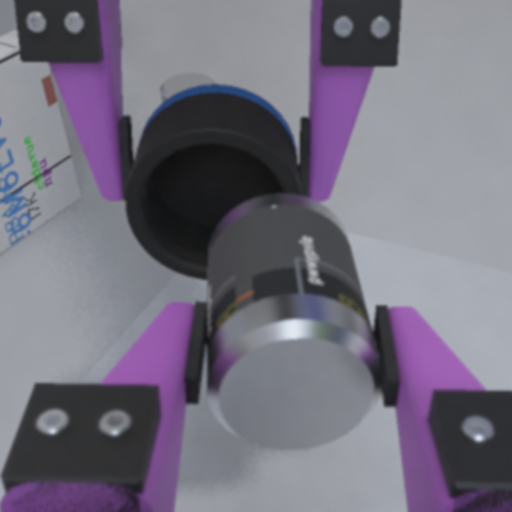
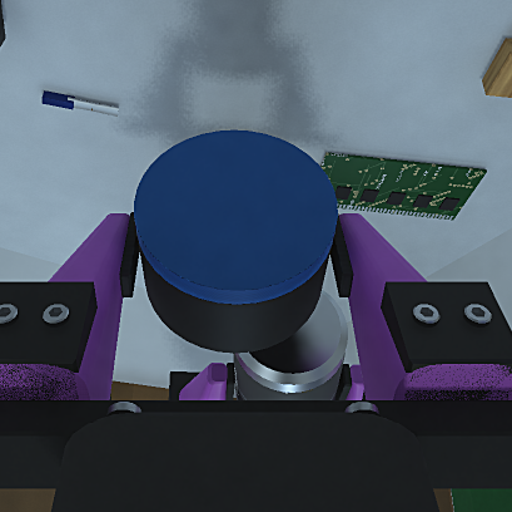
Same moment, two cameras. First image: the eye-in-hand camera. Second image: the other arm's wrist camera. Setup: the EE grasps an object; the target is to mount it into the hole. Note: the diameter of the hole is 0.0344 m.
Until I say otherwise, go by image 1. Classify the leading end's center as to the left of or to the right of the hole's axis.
right
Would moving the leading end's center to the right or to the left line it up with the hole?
left
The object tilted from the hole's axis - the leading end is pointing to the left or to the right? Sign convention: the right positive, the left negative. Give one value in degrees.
-3
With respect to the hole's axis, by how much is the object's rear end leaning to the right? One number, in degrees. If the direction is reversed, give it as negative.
+3
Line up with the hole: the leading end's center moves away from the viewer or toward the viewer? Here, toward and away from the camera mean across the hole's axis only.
away
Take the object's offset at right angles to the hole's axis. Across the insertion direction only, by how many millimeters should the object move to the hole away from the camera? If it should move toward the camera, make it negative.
+3.4 mm
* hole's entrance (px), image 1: [213, 210]
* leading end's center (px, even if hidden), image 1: [278, 250]
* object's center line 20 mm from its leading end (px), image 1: [285, 308]
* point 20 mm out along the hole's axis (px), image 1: [209, 258]
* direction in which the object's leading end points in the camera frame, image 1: [-0.08, -0.58, 0.81]
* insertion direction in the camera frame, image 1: [-0.03, -0.58, 0.81]
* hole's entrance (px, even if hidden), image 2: [233, 270]
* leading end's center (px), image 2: [289, 325]
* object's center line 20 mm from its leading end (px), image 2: [287, 359]
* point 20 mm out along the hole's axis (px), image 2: [232, 312]
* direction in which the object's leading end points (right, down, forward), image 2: [-0.05, -0.66, -0.75]
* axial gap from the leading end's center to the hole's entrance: 21.1 mm
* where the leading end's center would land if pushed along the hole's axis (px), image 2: [297, 281]
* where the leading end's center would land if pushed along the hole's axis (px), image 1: [276, 200]
